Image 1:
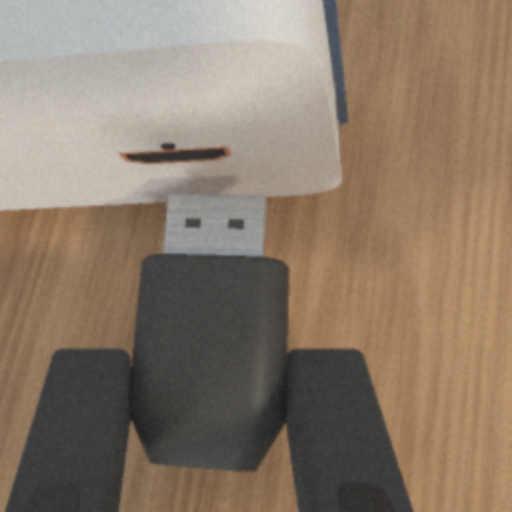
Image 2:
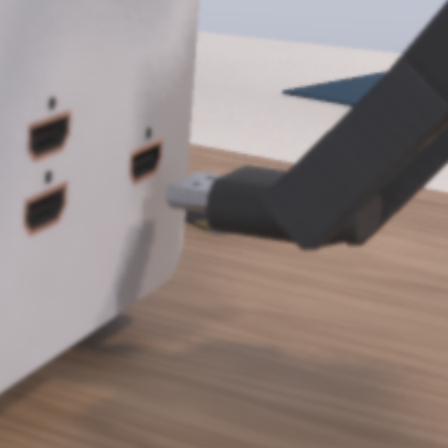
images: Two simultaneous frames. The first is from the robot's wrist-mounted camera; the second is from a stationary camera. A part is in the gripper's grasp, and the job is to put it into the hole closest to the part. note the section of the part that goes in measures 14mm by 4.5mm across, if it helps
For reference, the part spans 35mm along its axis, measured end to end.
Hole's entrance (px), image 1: (176, 156)
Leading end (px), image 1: (218, 198)
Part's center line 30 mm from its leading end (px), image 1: (205, 424)
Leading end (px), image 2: (181, 190)
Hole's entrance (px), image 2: (145, 162)
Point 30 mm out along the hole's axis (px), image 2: (310, 185)
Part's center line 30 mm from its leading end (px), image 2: (341, 213)
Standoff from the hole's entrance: 5.1 mm
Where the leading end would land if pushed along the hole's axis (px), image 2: (154, 186)
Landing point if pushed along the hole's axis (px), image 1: (218, 164)
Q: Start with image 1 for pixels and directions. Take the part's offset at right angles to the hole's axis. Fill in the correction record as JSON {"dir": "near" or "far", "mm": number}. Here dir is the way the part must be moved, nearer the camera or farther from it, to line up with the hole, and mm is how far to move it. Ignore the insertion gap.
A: {"dir": "near", "mm": 4.2}
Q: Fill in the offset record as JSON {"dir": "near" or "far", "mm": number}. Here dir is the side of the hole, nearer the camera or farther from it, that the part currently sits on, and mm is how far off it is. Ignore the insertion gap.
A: {"dir": "far", "mm": 4.2}
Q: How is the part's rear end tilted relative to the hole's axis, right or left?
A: Left
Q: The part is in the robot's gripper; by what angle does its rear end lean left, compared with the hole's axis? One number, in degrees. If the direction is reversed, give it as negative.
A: 4
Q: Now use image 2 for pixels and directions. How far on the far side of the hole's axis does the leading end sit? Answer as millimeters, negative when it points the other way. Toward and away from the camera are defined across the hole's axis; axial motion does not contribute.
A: 6.2
